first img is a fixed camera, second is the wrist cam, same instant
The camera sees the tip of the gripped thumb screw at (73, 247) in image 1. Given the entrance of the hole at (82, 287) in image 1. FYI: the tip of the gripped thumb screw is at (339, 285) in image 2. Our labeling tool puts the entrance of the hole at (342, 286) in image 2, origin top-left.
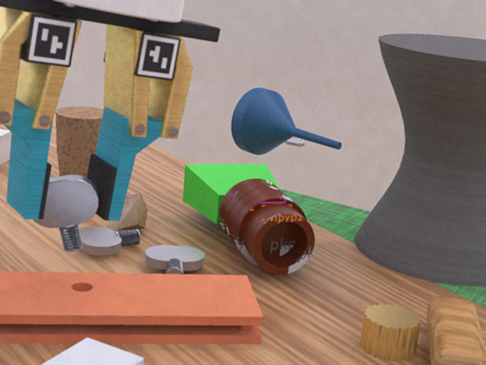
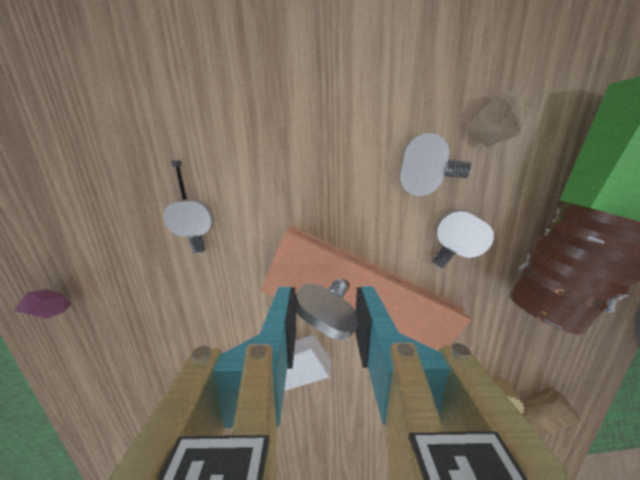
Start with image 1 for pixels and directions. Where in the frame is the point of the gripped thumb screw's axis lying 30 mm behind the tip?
(58, 181)

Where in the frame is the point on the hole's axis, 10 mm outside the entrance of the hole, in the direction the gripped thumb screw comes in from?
(82, 264)

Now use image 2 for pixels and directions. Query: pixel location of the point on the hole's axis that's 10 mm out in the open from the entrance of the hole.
(341, 295)

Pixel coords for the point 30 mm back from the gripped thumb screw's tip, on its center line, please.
(318, 323)

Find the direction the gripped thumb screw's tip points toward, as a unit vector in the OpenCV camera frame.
[0.34, -0.31, 0.89]

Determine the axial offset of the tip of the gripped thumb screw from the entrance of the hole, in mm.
14.2 mm

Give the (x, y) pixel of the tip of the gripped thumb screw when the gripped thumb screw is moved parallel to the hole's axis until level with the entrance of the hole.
(340, 272)

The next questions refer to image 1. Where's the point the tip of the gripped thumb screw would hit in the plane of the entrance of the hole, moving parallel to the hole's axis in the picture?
(72, 279)

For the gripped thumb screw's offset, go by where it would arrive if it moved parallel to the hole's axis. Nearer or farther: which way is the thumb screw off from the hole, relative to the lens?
Farther

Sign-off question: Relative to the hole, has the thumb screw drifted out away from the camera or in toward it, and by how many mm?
Out away from the camera, 7.1 mm

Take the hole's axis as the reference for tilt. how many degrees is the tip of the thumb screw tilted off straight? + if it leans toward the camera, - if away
-5°

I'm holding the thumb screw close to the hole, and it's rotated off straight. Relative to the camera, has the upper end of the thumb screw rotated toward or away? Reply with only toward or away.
toward

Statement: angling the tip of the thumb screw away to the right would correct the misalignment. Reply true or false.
false
